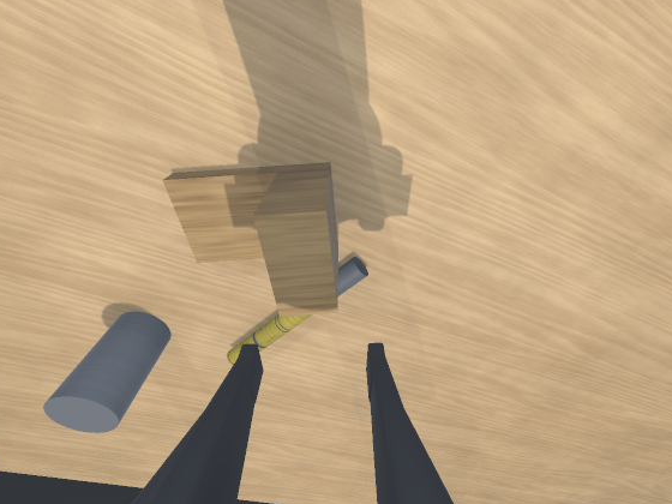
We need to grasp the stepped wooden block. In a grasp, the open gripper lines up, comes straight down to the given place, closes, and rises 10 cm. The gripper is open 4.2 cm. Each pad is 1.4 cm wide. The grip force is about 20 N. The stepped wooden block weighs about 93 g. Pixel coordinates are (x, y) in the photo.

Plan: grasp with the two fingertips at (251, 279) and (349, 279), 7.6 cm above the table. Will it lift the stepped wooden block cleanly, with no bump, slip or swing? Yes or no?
No
